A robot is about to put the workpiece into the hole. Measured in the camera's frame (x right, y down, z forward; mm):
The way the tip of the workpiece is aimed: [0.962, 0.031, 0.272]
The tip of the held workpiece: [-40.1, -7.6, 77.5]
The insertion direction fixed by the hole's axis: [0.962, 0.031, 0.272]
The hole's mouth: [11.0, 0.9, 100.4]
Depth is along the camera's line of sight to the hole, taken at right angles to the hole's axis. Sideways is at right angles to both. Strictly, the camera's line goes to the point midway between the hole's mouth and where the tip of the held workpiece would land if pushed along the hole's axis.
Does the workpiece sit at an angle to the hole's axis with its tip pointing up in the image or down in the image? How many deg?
0°
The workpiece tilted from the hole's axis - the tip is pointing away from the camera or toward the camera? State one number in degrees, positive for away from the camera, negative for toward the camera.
0
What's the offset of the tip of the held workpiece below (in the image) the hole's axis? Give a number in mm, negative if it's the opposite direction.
-7.2
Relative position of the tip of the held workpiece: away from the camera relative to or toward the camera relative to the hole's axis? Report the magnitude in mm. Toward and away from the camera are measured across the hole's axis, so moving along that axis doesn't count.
toward, 7.8 mm
